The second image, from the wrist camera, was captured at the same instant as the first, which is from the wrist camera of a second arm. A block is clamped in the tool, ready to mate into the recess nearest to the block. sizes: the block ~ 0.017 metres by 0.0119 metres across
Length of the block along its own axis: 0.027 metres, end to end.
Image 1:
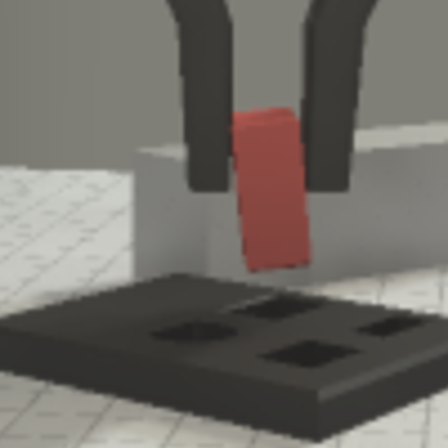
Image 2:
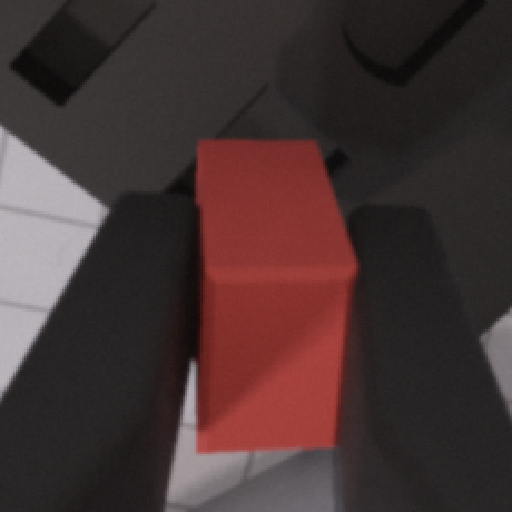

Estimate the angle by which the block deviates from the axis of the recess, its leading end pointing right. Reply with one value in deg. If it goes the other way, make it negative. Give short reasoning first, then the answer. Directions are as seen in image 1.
Leading end at (276, 261)
20 mm back along its center line: (266, 152)
If it were straight, that would be at (279, 152)
The difference has a component of 13.4 px left
At about 5.53 px/mm, that's 13.4 / 5.53 = 2.4 mm
Its rear end leans asin(2.4 / 20) = 7° that way, so its leading end points right
So: 7

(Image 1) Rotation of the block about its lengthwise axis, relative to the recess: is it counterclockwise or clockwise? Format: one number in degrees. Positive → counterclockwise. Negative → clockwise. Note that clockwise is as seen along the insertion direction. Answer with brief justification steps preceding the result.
Across its leading end, its midline runs from (249, 264) to (304, 258)
Matched to the recess, that would run from (254, 260) to (299, 262)
So it's rolled about 39° counterclockwise
So: 39
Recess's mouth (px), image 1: (275, 306)
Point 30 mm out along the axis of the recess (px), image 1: (279, 143)
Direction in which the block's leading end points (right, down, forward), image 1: [0.12, 0.94, 0.31]
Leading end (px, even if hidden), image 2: (252, 212)
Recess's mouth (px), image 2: (256, 178)
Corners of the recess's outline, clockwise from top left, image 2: (268, 89), (350, 159), (246, 262), (163, 197)
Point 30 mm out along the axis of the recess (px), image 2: (239, 328)
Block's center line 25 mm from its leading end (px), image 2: (274, 353)
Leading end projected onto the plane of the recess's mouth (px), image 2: (256, 178)
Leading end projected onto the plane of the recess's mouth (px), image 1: (275, 306)
